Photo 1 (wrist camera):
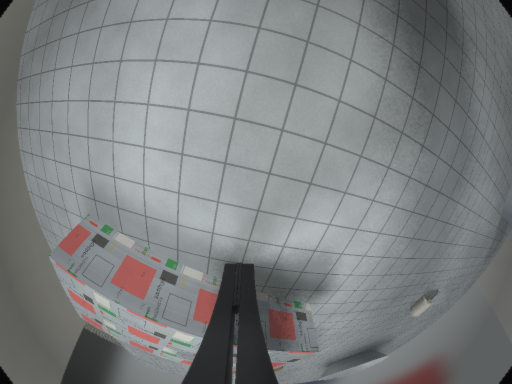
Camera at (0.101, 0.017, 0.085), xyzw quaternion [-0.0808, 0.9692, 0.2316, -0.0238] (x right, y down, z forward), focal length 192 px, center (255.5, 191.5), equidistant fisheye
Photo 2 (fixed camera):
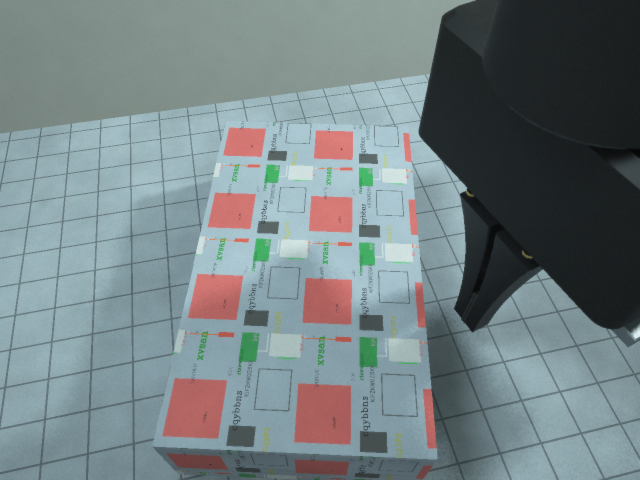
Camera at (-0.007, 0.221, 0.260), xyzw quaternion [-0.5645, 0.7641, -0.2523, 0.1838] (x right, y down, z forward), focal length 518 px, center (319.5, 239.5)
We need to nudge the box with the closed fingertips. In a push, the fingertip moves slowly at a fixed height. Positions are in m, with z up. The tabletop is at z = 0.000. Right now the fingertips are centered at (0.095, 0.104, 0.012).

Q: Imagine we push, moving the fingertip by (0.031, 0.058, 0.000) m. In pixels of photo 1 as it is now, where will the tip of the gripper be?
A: (192, 306)

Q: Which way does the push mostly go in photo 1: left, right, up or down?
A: left

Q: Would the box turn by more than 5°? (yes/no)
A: no

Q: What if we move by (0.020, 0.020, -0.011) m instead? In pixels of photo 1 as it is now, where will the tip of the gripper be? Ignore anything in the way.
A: (208, 270)
